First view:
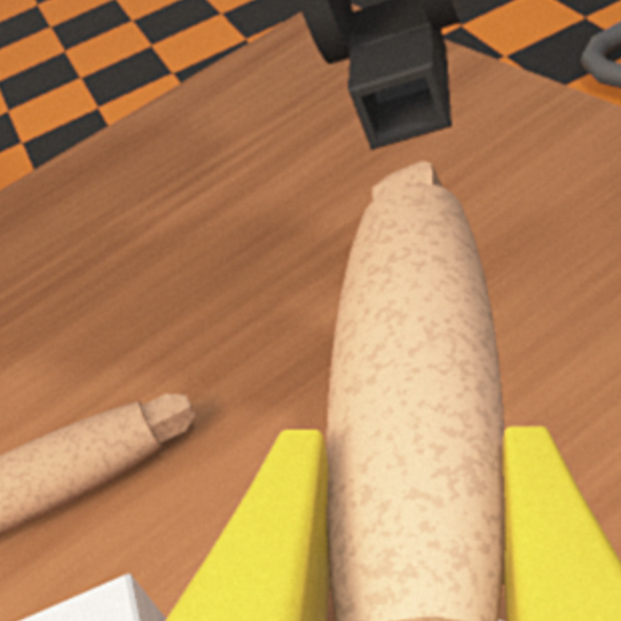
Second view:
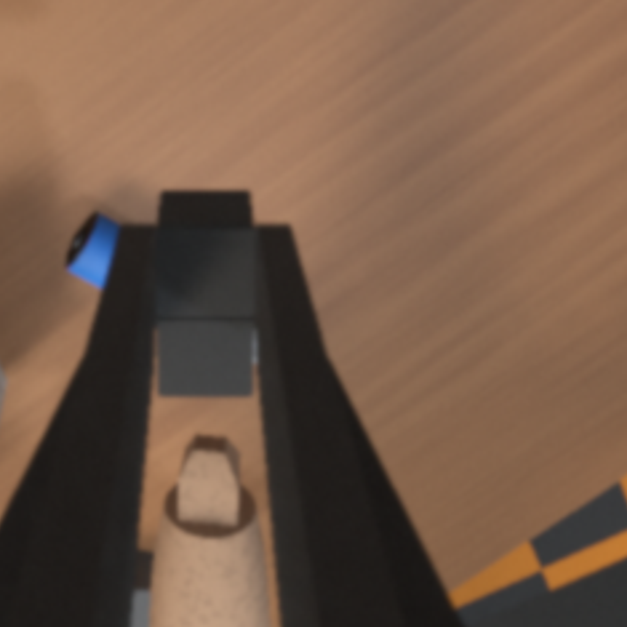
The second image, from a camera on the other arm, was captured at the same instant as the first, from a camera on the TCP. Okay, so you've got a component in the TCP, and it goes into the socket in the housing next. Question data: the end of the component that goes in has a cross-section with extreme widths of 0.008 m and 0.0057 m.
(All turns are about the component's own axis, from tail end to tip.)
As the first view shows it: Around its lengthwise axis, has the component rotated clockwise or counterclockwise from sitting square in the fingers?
counterclockwise
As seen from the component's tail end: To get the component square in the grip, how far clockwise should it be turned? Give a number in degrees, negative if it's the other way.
23
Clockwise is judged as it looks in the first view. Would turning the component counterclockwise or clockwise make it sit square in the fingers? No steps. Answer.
clockwise
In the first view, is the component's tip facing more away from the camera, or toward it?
away
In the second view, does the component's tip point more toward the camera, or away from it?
toward
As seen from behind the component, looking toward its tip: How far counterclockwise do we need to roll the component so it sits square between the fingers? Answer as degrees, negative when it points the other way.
-23
